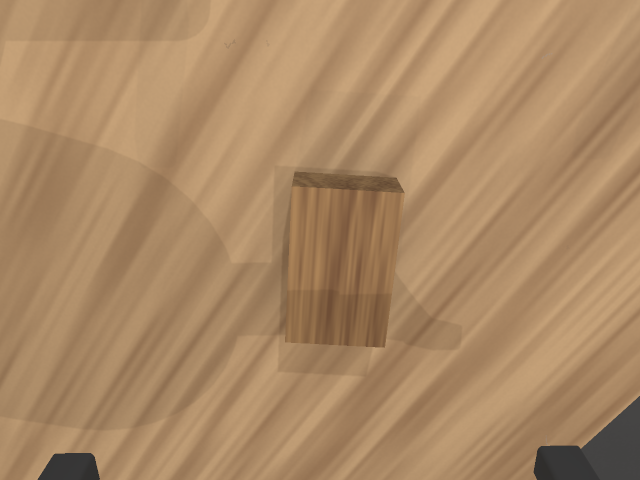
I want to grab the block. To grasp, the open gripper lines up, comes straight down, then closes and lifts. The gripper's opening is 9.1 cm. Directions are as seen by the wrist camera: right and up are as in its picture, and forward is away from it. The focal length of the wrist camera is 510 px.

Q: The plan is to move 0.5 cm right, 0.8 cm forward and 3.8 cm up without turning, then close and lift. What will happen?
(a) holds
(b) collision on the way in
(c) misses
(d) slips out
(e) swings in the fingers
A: c

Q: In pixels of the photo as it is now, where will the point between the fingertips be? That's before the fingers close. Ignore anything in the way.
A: (340, 278)
